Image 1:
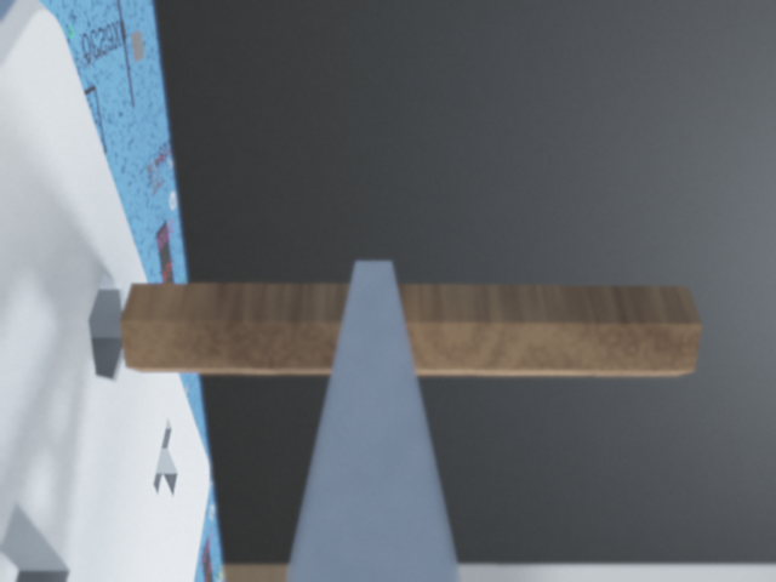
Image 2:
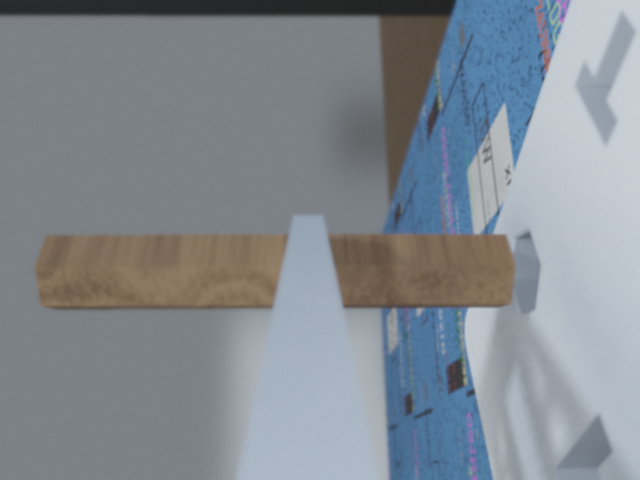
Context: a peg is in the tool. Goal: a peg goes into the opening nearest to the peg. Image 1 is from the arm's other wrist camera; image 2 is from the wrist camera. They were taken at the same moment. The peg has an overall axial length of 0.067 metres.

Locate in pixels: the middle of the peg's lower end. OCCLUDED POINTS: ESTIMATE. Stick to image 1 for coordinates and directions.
[135, 328]

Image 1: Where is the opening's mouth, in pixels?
[110, 329]

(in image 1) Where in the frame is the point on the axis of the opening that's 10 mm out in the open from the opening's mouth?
[192, 330]

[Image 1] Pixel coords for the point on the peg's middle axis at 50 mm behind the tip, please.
[543, 331]

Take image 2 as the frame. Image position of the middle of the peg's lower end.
[502, 271]

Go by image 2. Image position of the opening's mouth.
[523, 272]

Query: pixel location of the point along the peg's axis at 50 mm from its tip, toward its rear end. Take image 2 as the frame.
[166, 272]

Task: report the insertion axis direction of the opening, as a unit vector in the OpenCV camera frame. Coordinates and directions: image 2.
[1.00, 0.00, 0.02]

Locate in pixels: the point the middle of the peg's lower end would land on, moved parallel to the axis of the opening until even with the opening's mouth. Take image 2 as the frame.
[523, 271]

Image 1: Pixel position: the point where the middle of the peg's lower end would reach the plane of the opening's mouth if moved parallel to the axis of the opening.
[110, 328]

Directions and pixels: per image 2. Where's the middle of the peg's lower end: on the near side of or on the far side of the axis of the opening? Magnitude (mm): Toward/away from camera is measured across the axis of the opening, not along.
0 mm
